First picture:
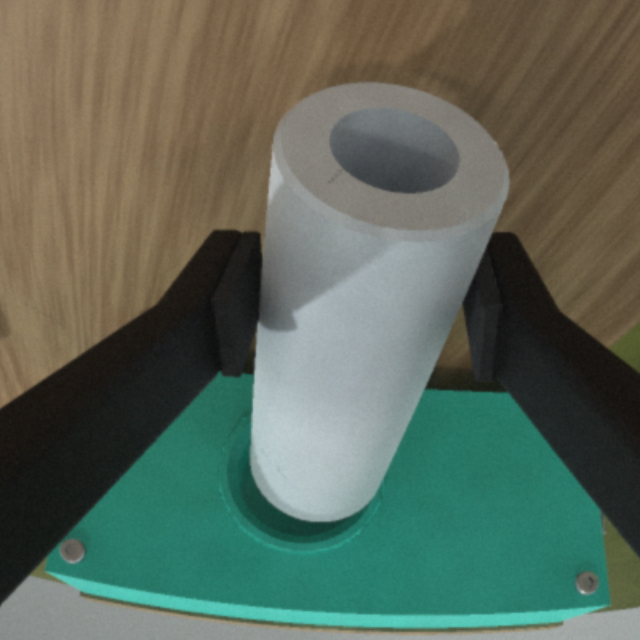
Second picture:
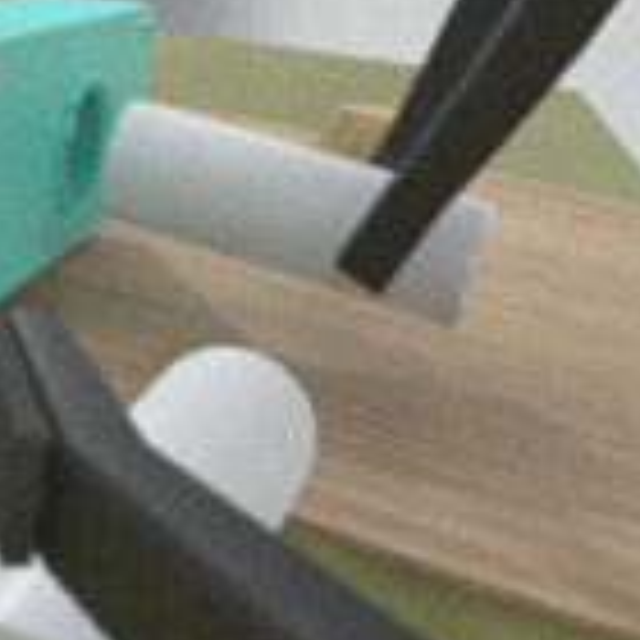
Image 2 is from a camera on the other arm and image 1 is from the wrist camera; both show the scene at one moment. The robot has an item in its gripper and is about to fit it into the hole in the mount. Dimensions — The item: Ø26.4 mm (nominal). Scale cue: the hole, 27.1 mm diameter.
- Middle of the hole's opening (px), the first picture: (301, 472)
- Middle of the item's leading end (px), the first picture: (317, 460)
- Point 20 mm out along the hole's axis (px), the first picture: (304, 440)
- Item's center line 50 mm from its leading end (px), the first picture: (353, 313)
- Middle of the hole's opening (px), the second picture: (89, 150)
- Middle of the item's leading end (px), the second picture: (122, 159)
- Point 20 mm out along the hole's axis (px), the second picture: (174, 165)
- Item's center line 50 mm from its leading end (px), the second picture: (339, 224)
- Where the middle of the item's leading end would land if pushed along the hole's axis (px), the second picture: (85, 153)
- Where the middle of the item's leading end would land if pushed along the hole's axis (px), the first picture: (315, 473)
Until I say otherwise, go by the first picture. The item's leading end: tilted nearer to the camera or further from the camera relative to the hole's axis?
Nearer
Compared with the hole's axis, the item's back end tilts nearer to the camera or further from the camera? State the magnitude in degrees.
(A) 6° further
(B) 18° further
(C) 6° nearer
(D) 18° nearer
A
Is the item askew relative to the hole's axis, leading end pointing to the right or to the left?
Left
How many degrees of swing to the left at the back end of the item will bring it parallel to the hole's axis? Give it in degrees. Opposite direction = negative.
2
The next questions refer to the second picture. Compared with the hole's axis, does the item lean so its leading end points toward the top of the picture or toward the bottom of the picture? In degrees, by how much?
Up, 6°
